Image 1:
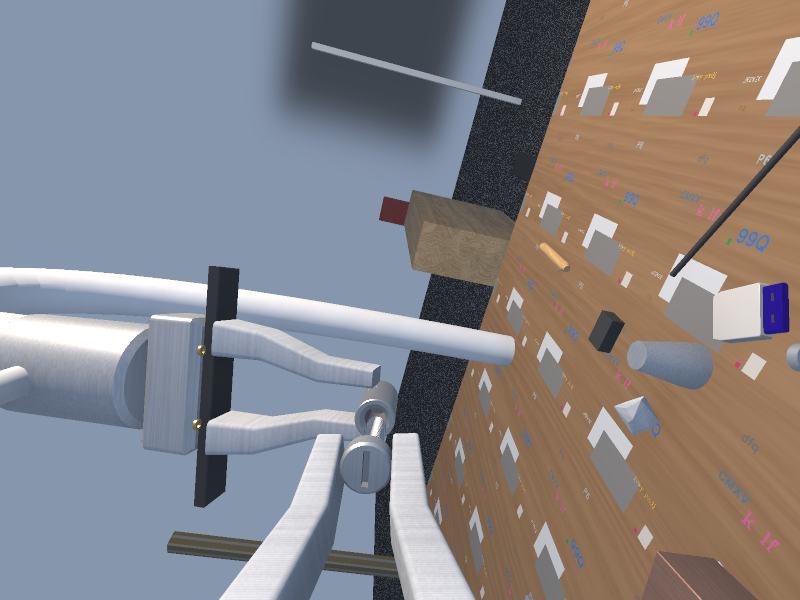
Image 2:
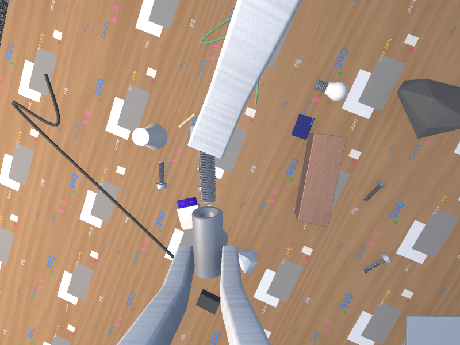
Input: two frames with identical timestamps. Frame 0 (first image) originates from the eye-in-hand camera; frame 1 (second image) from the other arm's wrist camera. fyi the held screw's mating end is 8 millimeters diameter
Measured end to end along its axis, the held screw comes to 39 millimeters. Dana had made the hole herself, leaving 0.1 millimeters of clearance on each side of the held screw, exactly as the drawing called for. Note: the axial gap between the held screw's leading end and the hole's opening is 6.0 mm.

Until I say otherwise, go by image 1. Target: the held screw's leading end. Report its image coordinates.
[376, 426]
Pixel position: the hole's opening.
[374, 419]
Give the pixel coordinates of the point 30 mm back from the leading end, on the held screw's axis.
[368, 457]
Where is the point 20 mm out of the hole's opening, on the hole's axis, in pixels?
[369, 436]
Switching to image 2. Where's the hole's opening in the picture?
[207, 212]
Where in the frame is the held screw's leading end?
[208, 200]
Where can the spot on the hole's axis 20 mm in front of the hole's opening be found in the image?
[206, 175]
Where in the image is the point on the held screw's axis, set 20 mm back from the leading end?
[207, 162]
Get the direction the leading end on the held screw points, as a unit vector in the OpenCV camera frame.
[0.00, 0.96, 0.29]
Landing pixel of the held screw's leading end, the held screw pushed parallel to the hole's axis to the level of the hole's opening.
[208, 211]
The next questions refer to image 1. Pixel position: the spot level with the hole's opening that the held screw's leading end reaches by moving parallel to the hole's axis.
[377, 421]
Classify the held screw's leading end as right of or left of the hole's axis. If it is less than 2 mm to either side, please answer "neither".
neither
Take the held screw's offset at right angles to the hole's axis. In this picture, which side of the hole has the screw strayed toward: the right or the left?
It has strayed toward the right.
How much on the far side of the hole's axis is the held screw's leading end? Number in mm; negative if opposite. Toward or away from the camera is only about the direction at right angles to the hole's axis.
0.4
